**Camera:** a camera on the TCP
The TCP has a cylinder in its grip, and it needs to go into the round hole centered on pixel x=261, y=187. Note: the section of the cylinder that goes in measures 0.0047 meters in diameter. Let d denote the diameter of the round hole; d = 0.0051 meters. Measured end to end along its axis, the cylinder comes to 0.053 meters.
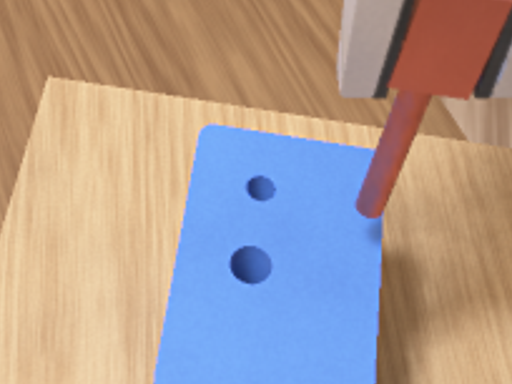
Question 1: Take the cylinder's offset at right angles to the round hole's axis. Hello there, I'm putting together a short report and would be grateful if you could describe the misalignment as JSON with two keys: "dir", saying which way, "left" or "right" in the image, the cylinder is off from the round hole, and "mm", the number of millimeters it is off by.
{"dir": "right", "mm": 18.0}
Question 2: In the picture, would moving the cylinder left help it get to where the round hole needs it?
Yes
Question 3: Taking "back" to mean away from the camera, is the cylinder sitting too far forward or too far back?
too far forward
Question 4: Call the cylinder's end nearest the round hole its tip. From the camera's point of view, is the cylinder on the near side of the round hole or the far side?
The near side.
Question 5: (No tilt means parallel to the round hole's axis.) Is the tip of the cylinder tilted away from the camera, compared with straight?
No
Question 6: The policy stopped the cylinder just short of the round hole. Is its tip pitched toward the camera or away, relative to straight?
Its tip is pitched toward the camera.
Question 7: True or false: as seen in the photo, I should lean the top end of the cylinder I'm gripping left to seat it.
True
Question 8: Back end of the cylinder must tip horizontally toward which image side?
Left
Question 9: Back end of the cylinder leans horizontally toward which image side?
Right
